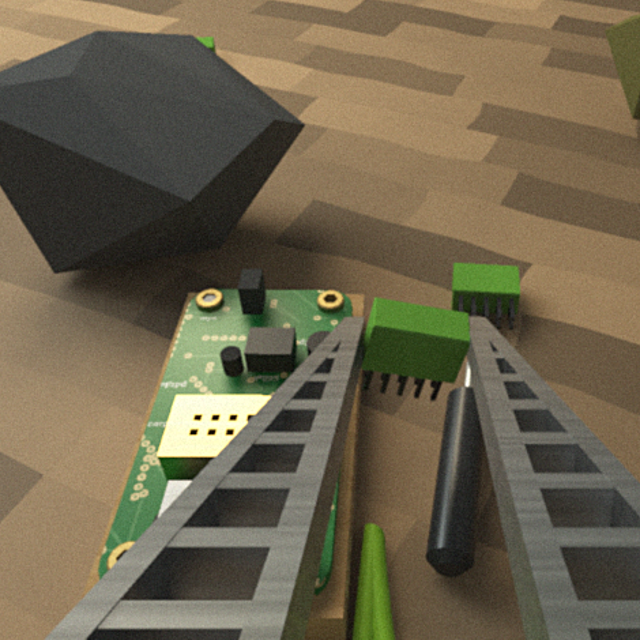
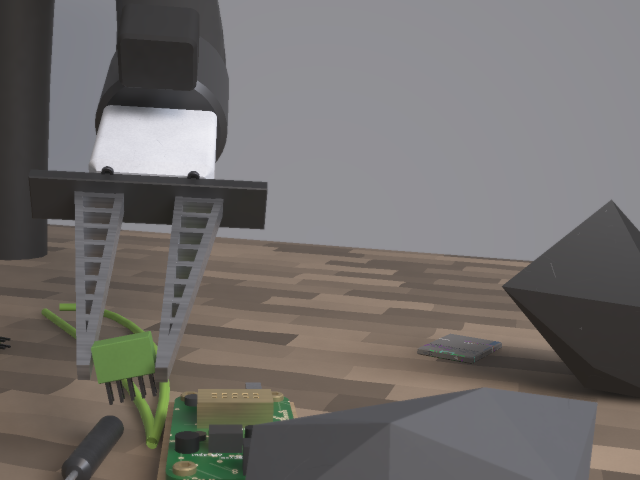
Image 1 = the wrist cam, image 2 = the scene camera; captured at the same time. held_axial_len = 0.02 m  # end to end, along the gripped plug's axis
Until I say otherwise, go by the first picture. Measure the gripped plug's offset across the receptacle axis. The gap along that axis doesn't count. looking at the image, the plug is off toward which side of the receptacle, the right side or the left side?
the right side
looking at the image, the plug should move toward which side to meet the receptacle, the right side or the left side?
the left side
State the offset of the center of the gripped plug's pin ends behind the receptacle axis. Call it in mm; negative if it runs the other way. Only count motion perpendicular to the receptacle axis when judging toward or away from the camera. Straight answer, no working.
2
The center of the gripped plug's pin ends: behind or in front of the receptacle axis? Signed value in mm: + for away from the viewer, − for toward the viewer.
2
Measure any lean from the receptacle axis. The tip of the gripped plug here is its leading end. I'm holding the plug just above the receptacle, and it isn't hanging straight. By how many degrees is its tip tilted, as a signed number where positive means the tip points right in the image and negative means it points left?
-12°
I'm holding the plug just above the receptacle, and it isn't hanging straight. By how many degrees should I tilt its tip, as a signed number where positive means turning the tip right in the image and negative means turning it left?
12°
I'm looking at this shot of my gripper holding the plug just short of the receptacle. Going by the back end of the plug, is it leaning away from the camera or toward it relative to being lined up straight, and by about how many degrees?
Toward the camera, 2°
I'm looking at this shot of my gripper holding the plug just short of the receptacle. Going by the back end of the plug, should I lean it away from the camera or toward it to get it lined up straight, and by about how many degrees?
Away from the camera, 2°
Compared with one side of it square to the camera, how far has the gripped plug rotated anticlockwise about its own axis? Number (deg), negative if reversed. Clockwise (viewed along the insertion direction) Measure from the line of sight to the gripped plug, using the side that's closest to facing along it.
13
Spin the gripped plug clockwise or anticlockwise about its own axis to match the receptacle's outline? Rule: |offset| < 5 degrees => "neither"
neither
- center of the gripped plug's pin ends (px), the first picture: (399, 387)
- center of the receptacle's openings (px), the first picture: (231, 424)
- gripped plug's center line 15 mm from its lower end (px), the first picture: (416, 337)
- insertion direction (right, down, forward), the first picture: [-0.03, 0.75, 0.66]
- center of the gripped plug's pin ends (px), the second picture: (133, 398)
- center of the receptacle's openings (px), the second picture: (235, 395)
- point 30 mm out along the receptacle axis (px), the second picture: (237, 308)
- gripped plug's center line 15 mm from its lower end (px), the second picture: (124, 354)
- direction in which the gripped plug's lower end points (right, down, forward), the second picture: [0.17, 0.97, 0.15]
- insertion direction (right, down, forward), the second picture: [-0.04, 0.99, 0.13]
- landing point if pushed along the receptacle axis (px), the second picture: (133, 403)
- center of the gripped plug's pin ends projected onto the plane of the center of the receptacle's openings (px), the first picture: (399, 392)
